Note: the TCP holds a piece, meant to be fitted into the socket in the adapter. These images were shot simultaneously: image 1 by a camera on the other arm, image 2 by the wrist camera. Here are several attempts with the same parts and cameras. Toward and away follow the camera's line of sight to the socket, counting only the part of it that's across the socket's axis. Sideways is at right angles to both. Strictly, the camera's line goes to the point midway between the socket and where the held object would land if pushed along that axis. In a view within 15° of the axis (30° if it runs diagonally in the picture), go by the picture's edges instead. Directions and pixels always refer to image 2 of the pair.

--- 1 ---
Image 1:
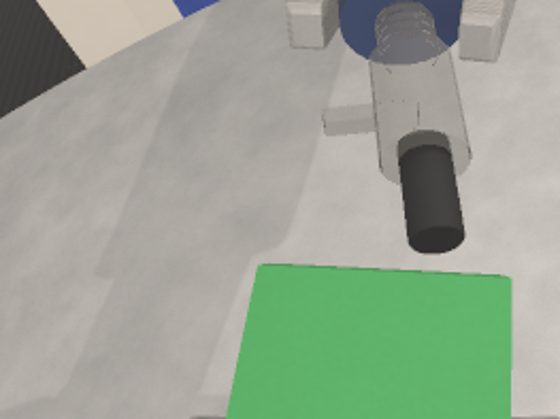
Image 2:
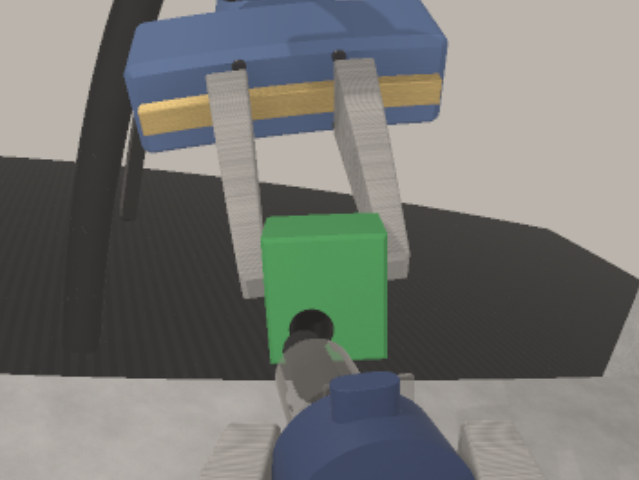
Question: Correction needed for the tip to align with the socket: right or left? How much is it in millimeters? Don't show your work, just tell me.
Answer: 1.8 mm right

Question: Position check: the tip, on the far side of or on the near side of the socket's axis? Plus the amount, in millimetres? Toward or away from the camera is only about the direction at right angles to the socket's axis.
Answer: 3.3 mm to the near side

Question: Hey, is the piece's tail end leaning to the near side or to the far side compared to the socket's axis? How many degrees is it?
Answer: 6 degrees to the near side
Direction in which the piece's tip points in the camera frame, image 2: [-0.24, -0.29, 0.92]

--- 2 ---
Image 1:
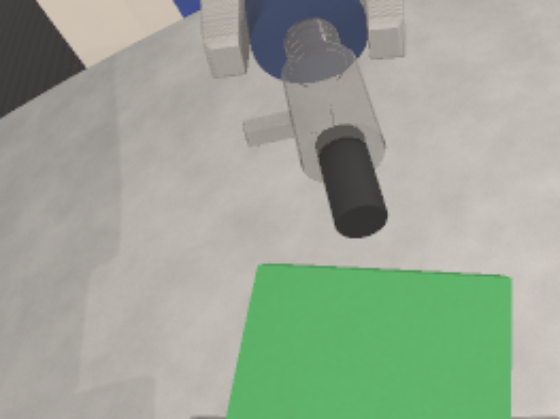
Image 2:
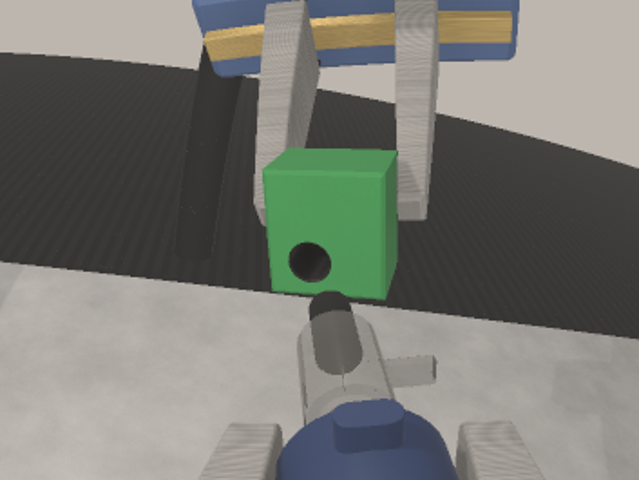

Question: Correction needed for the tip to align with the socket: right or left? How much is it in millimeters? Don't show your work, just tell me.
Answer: 8.5 mm left

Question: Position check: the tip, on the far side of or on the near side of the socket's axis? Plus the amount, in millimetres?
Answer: 5.3 mm to the near side

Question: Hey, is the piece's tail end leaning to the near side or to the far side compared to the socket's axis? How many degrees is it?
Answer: 9 degrees to the near side
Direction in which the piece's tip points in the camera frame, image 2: [-0.14, -0.49, 0.86]

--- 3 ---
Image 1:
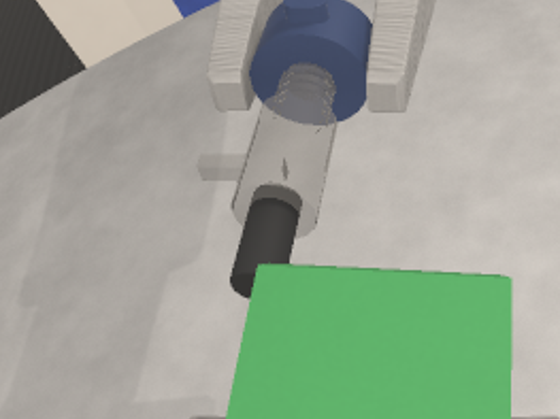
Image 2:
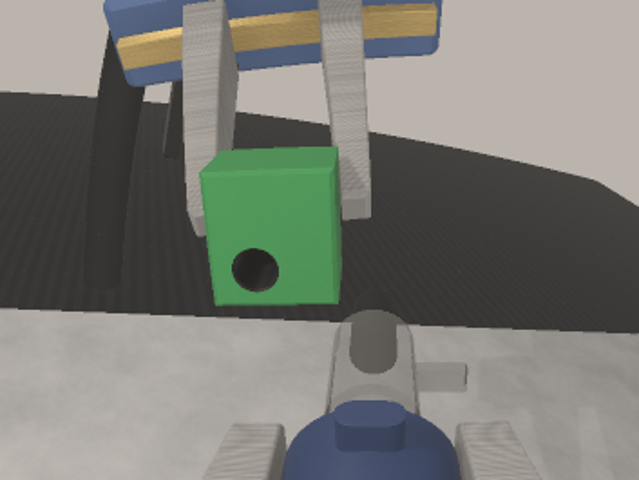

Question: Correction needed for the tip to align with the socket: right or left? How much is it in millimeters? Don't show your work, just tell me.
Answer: 25.6 mm left

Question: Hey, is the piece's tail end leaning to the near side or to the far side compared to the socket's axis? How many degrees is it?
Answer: 1 degree to the far side
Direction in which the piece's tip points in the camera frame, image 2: [0.02, -0.49, 0.87]

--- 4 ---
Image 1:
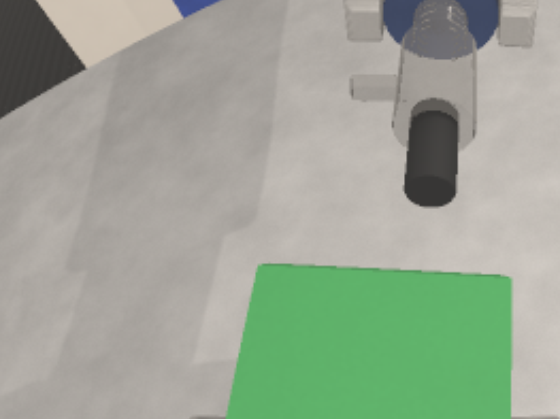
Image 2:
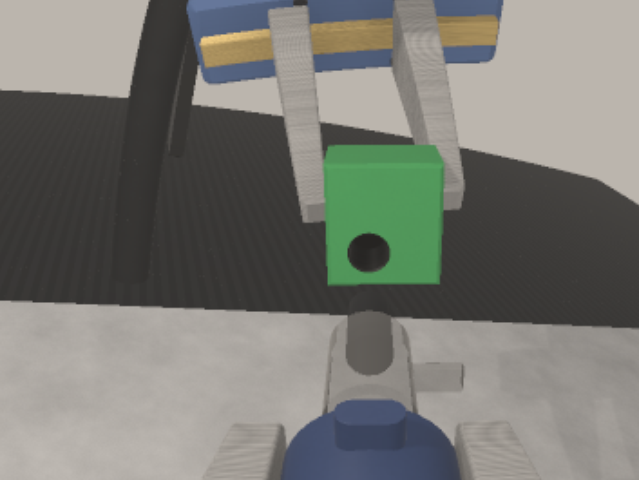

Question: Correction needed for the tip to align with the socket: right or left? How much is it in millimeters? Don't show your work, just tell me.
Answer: 0.0 mm

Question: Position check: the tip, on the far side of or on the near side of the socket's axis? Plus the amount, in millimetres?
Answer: 0.0 mm

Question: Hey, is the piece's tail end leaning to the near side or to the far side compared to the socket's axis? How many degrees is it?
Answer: 0 degrees
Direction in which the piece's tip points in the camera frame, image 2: [0.00, -0.48, 0.88]

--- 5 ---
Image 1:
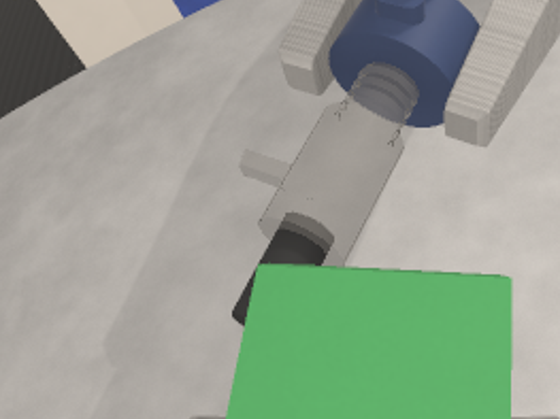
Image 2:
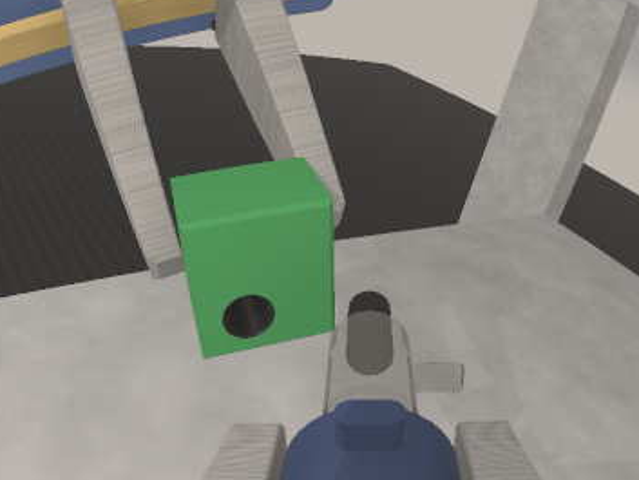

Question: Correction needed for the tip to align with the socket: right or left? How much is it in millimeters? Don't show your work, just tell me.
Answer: 22.1 mm left

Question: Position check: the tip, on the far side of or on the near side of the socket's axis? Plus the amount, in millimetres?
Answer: 8.3 mm to the far side

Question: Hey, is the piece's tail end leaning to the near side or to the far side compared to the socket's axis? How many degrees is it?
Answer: 16 degrees to the near side
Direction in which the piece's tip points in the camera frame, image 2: [0.00, -0.48, 0.88]
